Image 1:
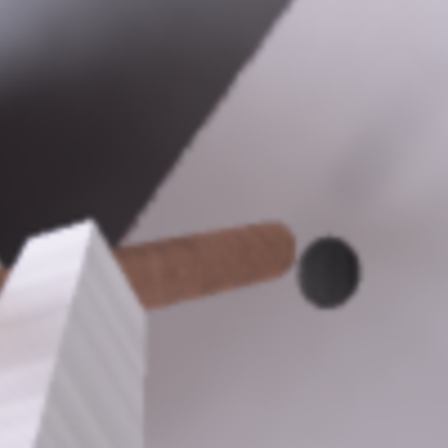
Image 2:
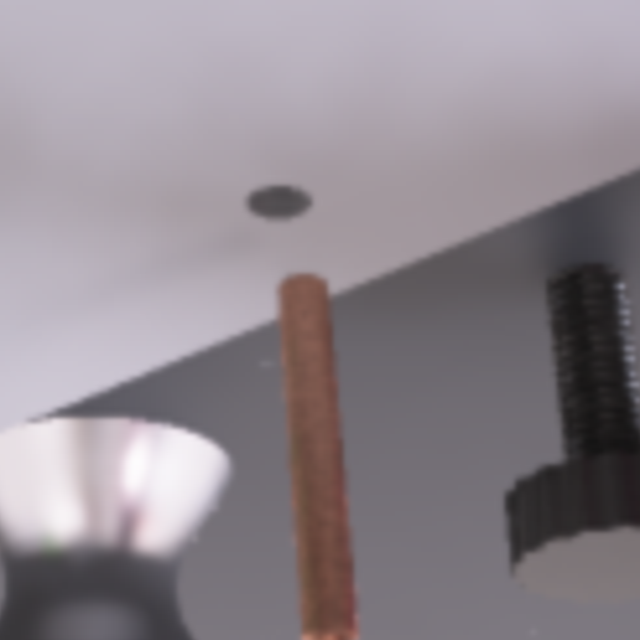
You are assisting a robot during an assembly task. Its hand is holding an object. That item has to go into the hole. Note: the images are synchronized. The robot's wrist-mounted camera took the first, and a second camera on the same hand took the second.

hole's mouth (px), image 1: (328, 272)
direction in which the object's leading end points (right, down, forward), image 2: [-0.08, -0.83, 0.54]
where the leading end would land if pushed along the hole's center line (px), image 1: (302, 245)
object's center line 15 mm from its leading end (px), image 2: (318, 481)
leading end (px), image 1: (273, 249)
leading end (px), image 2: (302, 283)
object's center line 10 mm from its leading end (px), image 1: (206, 263)
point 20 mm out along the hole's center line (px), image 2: (285, 467)
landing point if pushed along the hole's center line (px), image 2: (300, 217)
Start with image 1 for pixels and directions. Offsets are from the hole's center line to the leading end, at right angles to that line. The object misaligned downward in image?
No
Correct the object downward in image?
Yes
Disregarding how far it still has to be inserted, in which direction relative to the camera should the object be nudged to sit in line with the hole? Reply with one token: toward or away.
toward
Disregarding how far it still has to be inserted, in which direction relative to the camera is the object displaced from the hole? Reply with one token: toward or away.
away
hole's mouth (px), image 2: (278, 202)
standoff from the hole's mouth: 5.4 mm
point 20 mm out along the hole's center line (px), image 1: (209, 295)
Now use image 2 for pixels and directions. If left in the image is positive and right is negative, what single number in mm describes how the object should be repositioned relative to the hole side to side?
+1.5 mm
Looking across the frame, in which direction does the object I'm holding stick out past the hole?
To the right.
